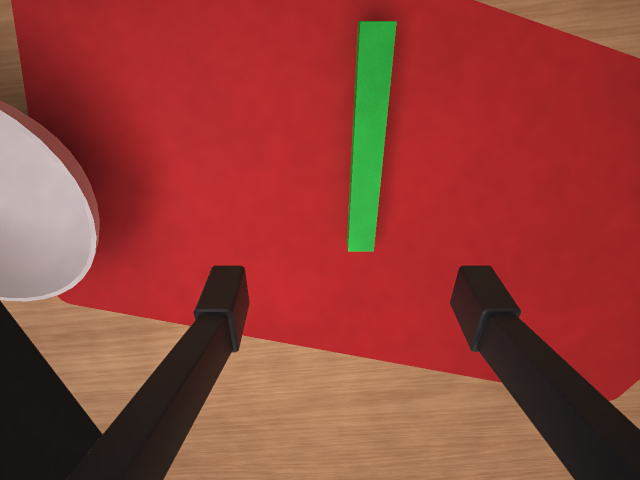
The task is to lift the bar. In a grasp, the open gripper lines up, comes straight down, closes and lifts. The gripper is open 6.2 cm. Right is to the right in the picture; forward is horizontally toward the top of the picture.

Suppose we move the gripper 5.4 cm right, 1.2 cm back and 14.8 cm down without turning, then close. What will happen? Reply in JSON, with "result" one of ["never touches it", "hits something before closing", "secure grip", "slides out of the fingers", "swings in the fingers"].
{"result": "hits something before closing"}
